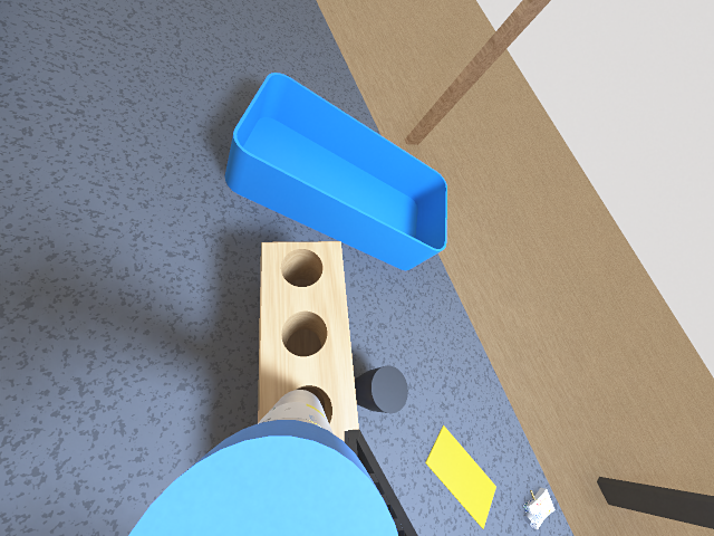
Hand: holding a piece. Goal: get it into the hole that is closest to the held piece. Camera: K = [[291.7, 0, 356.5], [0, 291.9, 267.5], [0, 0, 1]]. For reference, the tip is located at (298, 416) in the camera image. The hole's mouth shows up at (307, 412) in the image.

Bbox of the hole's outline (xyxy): [282, 385, 332, 440]
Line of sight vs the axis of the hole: 4°
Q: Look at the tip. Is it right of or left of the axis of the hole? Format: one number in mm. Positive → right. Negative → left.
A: -5.1
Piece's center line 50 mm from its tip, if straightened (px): (297, 427)
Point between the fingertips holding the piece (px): (290, 455)
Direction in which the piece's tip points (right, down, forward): [-0.16, 0.32, 0.93]
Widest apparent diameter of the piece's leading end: 51 px
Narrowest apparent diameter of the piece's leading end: 45 px
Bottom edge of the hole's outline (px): (306, 440)
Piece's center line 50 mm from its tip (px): (294, 436)
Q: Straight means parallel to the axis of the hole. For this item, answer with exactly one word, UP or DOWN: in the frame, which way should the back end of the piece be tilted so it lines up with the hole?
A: UP
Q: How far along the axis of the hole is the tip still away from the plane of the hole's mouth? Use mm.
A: Hard to tell from nearly end-on: roughly 0 to 11 mm. A look from the side would settle it.
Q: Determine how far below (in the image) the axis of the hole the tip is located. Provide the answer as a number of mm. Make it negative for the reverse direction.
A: 1.8
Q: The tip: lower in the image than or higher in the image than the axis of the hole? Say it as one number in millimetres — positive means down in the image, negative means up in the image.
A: 1.8
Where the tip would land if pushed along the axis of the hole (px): (298, 415)
